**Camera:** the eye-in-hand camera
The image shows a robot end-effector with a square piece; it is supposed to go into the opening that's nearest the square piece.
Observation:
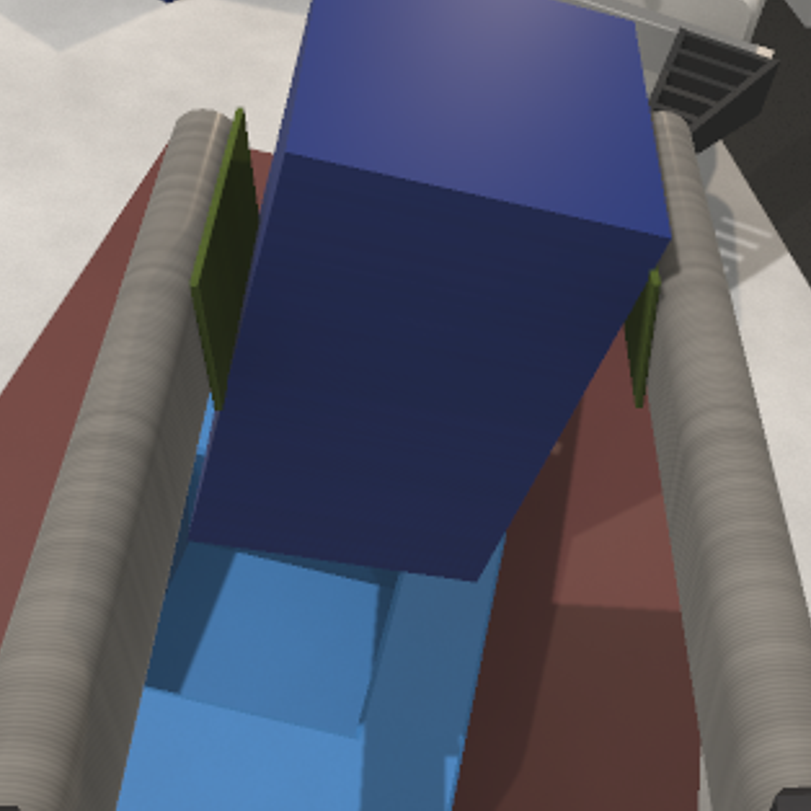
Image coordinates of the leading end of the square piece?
[348, 441]
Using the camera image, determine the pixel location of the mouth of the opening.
[263, 578]
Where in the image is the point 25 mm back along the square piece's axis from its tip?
[387, 338]
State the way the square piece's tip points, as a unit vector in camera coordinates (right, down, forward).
[-0.31, 0.71, 0.63]
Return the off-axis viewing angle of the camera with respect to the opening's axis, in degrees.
31
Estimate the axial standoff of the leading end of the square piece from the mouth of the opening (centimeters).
4.45
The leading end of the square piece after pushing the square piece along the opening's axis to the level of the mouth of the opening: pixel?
[330, 596]
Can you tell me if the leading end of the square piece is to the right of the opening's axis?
yes
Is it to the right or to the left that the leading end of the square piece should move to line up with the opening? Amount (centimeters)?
1.20 cm left
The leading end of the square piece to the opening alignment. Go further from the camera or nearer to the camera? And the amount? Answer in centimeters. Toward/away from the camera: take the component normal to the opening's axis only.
0.33 cm further
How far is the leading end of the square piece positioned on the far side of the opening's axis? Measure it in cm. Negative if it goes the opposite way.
-0.33
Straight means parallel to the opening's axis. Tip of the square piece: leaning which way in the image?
Left
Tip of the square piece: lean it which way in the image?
Right
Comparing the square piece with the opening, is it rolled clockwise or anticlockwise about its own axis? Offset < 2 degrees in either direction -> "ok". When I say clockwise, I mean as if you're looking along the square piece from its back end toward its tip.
anticlockwise
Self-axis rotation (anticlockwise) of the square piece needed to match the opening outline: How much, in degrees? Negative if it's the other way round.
-11
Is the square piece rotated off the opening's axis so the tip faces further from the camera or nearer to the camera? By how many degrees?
2 degrees further
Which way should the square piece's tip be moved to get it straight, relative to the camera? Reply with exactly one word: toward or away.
toward
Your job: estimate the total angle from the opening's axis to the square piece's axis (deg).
9
